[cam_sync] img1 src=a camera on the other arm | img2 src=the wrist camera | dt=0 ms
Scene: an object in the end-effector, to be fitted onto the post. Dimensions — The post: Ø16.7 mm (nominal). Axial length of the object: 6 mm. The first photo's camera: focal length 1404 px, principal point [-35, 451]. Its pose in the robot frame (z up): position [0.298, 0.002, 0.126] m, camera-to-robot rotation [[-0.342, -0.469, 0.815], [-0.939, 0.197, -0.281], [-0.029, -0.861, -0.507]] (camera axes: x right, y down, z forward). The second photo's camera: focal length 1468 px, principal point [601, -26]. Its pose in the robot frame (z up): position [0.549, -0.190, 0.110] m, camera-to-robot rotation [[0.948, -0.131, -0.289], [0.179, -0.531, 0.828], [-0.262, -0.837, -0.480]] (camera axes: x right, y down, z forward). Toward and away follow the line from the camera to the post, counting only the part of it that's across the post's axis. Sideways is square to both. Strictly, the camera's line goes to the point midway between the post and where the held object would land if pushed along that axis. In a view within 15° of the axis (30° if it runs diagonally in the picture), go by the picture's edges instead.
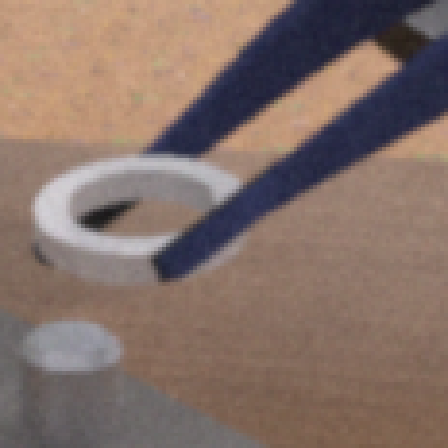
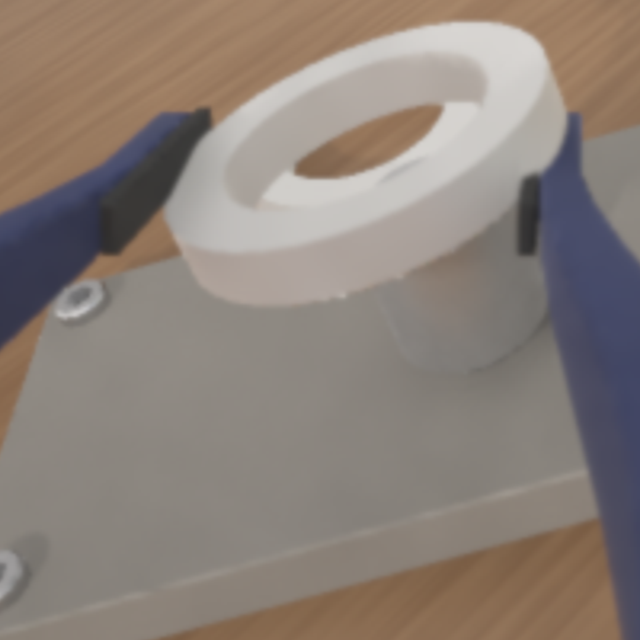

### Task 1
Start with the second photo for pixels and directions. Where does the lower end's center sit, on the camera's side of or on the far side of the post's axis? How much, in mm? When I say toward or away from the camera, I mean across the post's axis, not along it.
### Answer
camera's side, 15.3 mm
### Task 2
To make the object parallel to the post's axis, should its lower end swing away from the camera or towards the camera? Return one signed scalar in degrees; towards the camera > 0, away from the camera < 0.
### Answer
-7
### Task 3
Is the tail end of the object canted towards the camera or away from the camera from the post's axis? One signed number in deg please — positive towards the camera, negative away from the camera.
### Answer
-7
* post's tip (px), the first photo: [71, 337]
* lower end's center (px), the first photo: [141, 232]
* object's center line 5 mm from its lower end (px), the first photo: [140, 205]
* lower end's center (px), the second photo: [379, 178]
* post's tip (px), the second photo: [421, 193]
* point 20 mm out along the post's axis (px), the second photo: [353, 31]
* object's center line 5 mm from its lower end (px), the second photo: [358, 130]
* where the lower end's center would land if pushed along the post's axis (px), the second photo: [429, 293]
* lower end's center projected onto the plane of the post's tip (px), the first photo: [138, 309]
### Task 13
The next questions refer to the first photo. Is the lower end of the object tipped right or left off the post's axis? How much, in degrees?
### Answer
right, 3°
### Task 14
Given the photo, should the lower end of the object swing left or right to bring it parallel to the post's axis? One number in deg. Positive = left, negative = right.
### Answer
3
